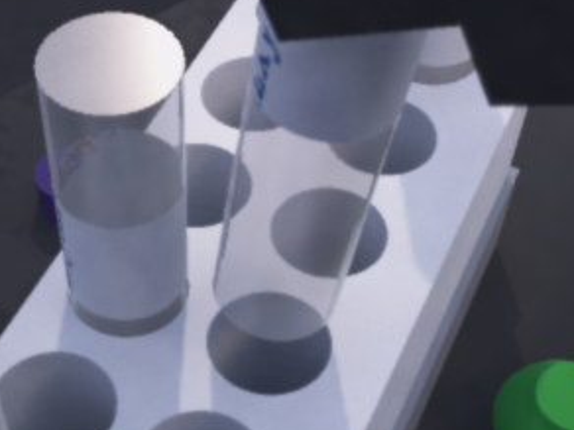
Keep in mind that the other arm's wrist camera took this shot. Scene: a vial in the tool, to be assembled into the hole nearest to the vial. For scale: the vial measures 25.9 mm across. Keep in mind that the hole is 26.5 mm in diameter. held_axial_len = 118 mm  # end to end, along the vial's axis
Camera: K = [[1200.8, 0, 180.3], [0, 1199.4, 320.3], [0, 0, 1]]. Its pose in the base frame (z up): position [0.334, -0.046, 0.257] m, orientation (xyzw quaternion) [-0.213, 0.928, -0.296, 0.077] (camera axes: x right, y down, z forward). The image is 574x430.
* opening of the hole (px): (269, 341)
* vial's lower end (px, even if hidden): (274, 290)
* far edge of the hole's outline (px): (272, 291)
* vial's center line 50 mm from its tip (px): (317, 121)
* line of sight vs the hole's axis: 35 deg
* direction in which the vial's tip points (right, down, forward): [-0.08, 0.56, 0.83]
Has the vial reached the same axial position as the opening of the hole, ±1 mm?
no
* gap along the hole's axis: 10.4 mm
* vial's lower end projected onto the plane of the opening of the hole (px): (272, 320)
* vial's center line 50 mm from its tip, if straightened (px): (288, 115)
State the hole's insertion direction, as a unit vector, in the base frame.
[0.00, 0.00, -1.00]
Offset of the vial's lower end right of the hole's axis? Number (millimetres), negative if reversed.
0.3
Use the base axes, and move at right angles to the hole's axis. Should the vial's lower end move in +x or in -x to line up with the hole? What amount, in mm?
-x, 1.6 mm
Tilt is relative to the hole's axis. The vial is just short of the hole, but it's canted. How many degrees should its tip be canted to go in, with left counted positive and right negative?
-6°
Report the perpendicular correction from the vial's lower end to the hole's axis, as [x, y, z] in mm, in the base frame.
[-1.6, 5.4, 0.0]
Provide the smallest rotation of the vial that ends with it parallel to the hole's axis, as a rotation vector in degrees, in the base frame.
[-1, 6, 0]
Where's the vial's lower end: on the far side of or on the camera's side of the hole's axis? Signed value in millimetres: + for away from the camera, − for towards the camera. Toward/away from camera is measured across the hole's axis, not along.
5.7
